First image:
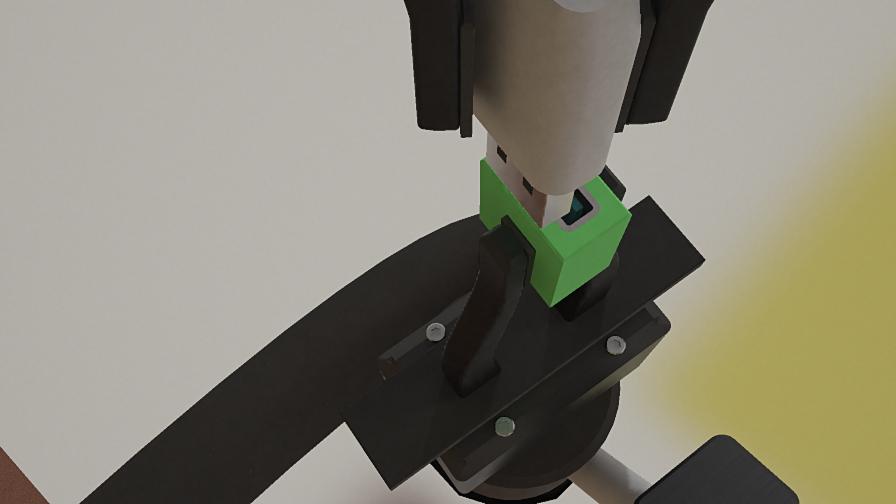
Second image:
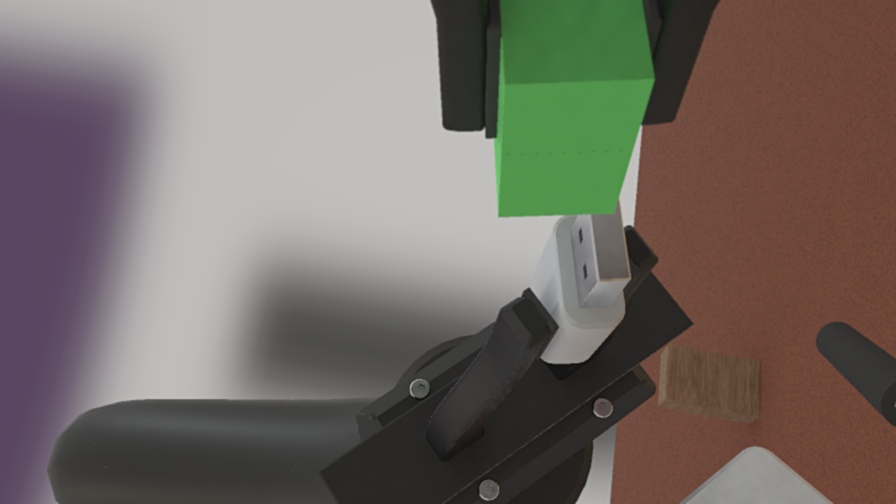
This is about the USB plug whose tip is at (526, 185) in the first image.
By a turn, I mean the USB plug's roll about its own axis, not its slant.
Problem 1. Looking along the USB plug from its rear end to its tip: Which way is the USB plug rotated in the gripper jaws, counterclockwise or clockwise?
counterclockwise
